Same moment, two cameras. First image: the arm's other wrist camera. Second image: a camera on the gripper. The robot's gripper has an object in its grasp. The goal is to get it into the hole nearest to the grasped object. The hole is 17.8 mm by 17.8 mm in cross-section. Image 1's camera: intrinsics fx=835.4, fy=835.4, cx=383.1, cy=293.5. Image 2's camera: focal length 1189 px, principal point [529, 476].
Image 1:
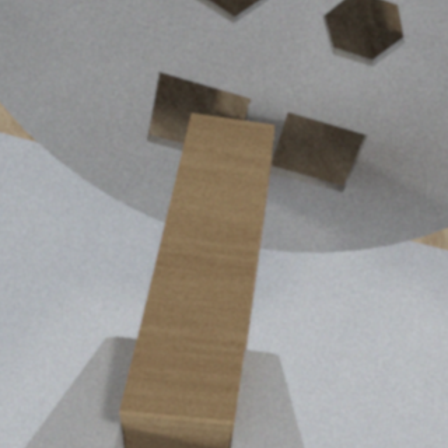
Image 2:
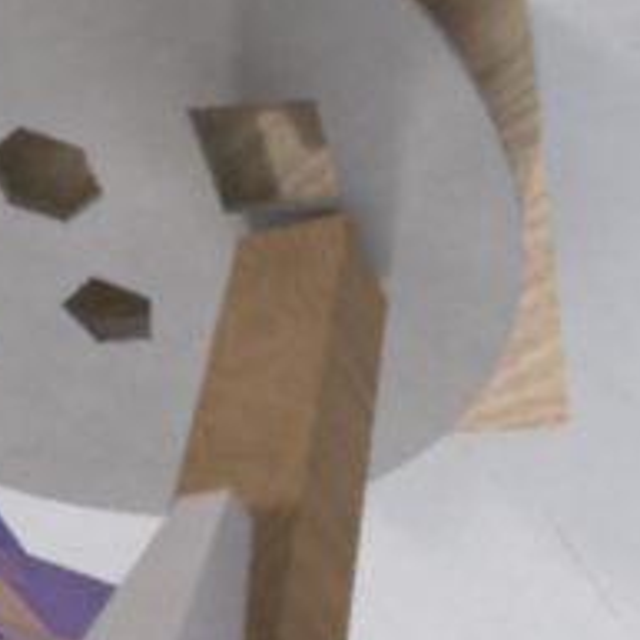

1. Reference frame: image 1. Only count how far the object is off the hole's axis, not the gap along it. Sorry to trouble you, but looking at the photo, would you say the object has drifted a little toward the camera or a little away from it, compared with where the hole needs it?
away
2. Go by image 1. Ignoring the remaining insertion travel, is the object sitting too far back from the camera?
Yes.
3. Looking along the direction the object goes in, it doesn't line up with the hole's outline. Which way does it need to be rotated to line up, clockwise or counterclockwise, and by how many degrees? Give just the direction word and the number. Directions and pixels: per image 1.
clockwise 10
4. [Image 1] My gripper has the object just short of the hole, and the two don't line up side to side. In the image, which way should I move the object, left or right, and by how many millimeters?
Left, 8 mm
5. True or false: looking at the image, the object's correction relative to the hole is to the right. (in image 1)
False
